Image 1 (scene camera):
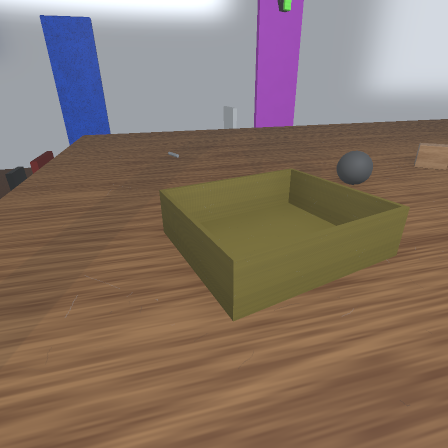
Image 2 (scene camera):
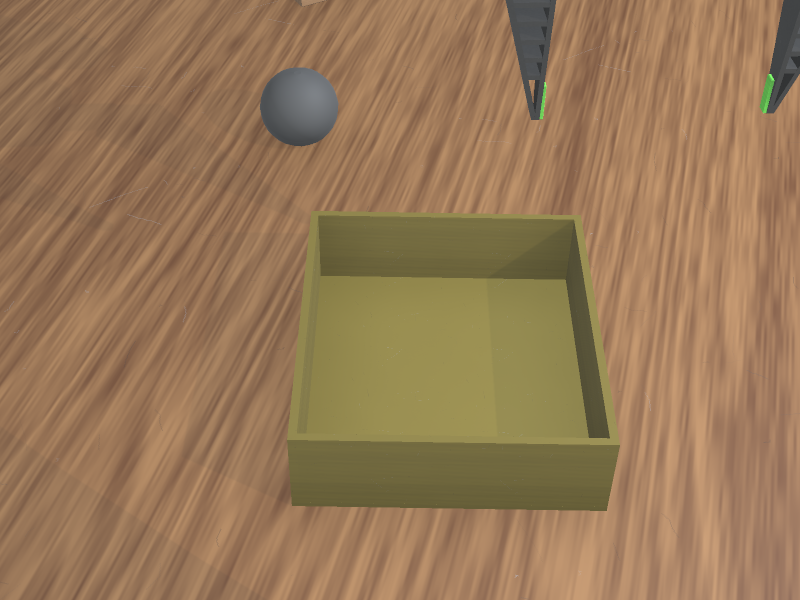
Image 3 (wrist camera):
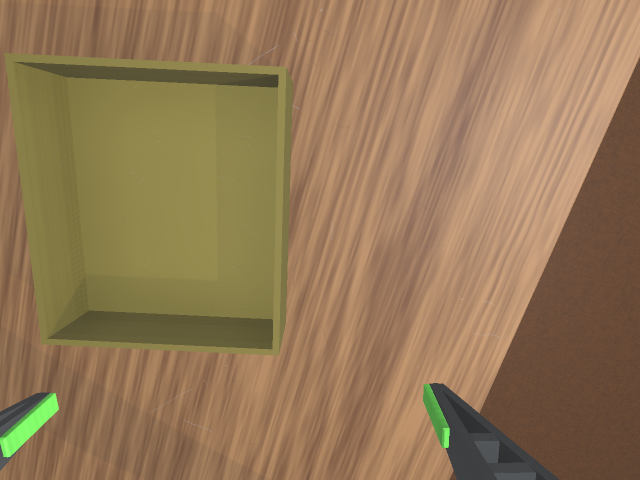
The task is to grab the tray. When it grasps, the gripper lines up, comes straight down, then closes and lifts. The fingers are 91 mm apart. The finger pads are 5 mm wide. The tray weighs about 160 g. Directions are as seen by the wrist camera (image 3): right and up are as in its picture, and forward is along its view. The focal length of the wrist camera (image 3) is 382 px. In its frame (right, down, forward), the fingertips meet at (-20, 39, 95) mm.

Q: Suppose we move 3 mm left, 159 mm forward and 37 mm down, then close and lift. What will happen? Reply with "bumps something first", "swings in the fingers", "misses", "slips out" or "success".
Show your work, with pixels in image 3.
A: Open fingertips: (216, 355) and (353, 352)
Their height above the table: 31 mm
Way in: clear.
Between the pads: nothing. They close 5 mm to the side of it.
Answer: misses
